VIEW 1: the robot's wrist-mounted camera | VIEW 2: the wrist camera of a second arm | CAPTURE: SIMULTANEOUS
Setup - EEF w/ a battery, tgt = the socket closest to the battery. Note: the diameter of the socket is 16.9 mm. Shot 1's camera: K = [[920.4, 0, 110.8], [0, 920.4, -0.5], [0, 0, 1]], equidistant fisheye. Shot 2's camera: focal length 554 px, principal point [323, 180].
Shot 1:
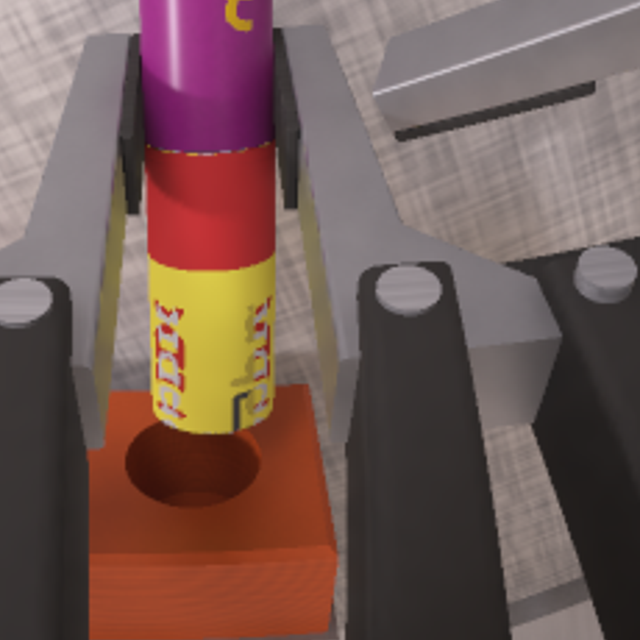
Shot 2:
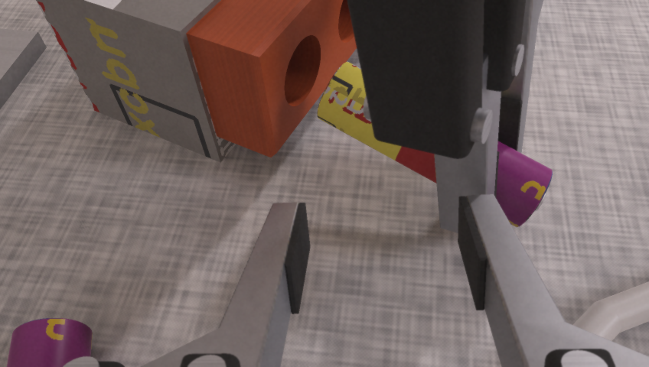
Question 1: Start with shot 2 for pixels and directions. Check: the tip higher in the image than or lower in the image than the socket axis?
lower
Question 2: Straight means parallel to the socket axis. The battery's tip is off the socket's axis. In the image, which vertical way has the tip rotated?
Up
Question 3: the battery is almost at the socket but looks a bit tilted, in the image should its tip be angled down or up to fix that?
its tip should be angled down.
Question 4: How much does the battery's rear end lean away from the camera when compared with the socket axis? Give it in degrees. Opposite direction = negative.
9
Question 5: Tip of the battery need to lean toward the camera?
No
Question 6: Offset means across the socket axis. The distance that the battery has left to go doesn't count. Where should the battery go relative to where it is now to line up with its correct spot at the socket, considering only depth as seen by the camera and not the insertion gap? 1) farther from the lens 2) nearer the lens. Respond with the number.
1
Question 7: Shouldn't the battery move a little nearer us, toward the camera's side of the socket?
No
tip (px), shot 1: [212, 406]
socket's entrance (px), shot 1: [193, 458]
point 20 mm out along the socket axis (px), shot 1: [189, 336]
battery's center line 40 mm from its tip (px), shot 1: [208, 75]
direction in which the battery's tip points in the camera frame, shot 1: [0.04, 1.00, 0.06]
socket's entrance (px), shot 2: [303, 71]
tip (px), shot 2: [332, 89]
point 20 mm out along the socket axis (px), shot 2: [381, 97]
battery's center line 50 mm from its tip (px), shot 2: [534, 199]
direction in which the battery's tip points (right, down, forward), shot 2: [-0.86, -0.49, 0.14]
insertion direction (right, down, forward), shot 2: [-0.88, -0.35, 0.33]
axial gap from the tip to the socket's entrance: 8.9 mm
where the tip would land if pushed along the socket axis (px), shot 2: [298, 78]
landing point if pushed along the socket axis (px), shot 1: [213, 457]
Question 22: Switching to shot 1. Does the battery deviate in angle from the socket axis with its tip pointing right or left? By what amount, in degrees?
left, 1 degree
